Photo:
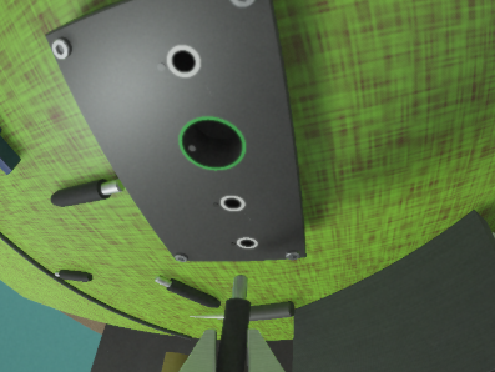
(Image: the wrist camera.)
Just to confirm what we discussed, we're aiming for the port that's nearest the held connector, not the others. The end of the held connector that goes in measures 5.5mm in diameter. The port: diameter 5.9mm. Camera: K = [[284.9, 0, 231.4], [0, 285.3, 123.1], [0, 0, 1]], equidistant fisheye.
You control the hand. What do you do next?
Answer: Shift the held connector 1 mm right and 7 mm closer to the camera. Then guide it straight in.
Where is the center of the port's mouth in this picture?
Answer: (247, 243)
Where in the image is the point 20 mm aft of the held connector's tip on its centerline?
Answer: (235, 324)
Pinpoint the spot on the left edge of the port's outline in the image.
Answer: (239, 242)
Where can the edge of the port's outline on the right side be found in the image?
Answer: (254, 243)
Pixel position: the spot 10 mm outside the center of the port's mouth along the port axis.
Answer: (245, 265)
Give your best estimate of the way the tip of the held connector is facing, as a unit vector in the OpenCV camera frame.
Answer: [0.11, -0.56, 0.82]
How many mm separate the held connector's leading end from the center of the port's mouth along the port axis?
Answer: 12 mm
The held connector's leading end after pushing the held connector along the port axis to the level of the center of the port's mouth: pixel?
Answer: (244, 251)
